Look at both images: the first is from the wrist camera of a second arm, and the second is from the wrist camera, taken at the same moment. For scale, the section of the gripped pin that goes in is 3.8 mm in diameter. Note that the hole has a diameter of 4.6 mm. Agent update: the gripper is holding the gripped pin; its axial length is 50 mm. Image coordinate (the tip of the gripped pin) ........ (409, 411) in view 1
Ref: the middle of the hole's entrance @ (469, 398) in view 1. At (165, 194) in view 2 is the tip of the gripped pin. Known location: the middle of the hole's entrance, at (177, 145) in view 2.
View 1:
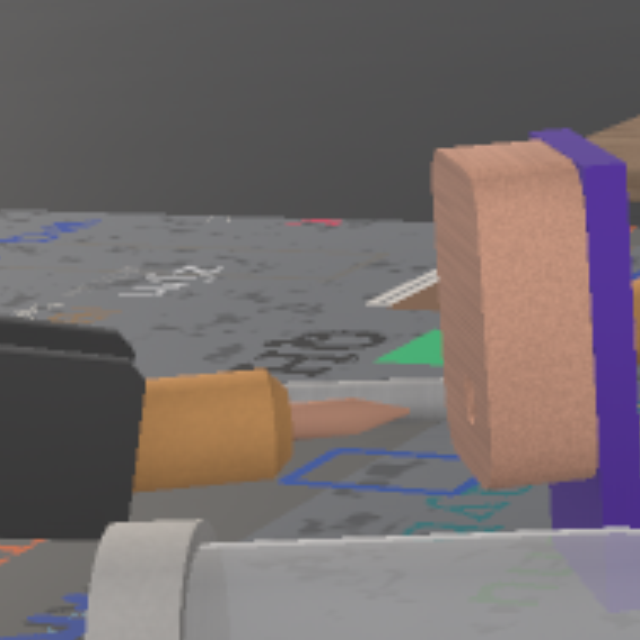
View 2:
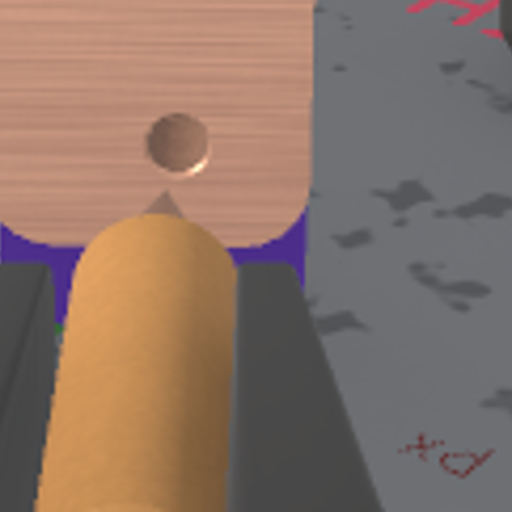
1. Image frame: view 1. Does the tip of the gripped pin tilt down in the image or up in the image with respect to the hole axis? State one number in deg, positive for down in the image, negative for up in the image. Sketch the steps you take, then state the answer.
Tip at (409, 411)
20 mm back along its center line: (214, 429)
If it were straight, that would be at (214, 432)
The difference has a component of 3.6 px up in the image
At about 9.93 px/mm, that's 3.6 / 9.93 = 0.4 mm
Its tail end leans asin(0.4 / 20) = 1° that way, so its tip points down in the image
Answer: 1
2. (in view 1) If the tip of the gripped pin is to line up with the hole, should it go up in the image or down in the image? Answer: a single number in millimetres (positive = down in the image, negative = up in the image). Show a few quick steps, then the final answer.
Tip at (409, 411), hole at (469, 398)
Gap along the axis ≈ 6.3 mm
Pushed straight in, it lands at (469, 404)
Its miss has a component of 5.7 px down in the image
Scale that way ≈ 9.75 px/mm
Offset = 5.7 / 9.75 = 0.6 mm
Answer: -0.6
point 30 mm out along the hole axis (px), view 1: (177, 430)
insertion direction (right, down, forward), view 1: [0.97, -0.08, 0.21]
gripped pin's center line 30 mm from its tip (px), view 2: (144, 416)
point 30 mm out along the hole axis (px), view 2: (161, 358)
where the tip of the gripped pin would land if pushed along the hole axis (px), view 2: (168, 155)
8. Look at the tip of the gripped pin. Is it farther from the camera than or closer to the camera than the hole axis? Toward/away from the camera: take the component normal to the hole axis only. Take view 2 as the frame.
farther
